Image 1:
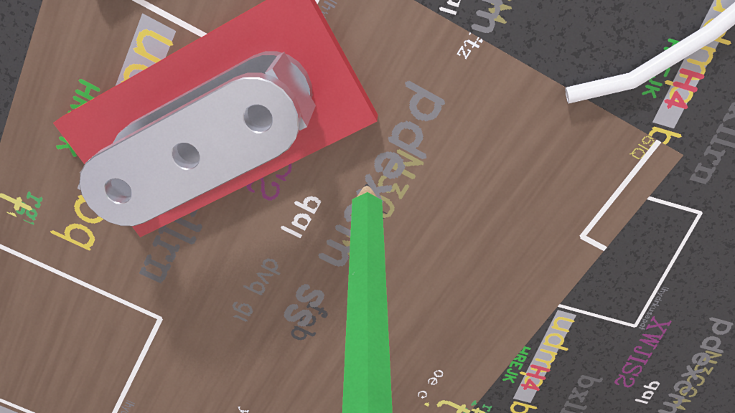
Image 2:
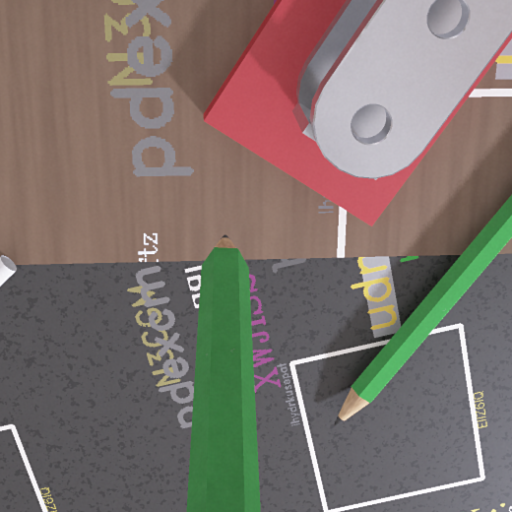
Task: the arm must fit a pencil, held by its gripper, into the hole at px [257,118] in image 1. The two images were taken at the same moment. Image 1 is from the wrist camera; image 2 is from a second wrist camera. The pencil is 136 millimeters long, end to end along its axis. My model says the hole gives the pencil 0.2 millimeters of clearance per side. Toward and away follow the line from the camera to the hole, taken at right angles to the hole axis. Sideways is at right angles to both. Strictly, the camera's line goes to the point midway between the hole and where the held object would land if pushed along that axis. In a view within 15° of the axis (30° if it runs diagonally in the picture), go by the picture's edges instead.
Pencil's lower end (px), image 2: (225, 236)
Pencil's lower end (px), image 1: (366, 185)
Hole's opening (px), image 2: (371, 124)
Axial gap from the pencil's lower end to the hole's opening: 39.7 mm
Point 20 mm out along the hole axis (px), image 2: (388, 146)
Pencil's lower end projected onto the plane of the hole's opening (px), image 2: (218, 180)
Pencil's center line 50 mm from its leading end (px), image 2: (224, 357)
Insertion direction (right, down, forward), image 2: [-0.04, -0.39, 0.92]
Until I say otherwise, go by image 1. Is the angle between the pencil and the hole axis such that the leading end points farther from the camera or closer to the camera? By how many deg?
Farther, 2 deg
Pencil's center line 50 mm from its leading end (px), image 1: (366, 274)
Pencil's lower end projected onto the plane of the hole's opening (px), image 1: (373, 137)
